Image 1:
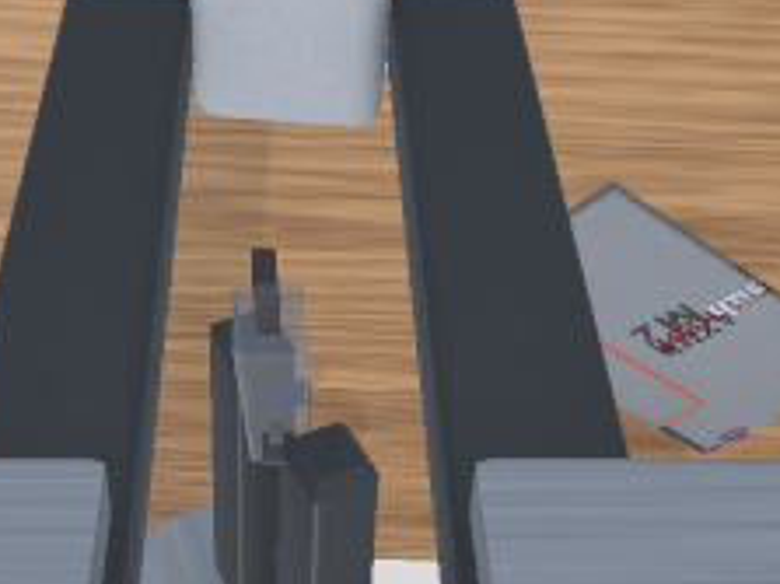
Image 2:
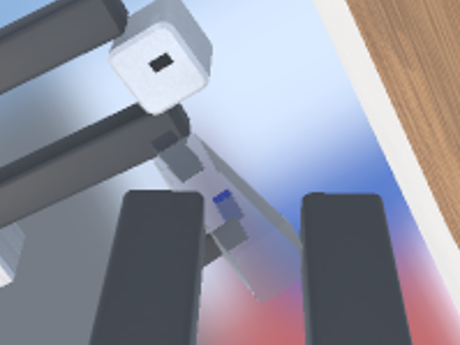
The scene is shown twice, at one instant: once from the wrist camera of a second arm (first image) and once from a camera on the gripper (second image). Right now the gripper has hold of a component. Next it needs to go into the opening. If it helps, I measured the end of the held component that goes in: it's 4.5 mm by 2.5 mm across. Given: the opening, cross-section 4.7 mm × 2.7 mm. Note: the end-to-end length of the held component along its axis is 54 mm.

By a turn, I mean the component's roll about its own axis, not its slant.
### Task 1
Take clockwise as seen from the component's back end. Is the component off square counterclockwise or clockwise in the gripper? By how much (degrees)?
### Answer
Counterclockwise, 28 degrees
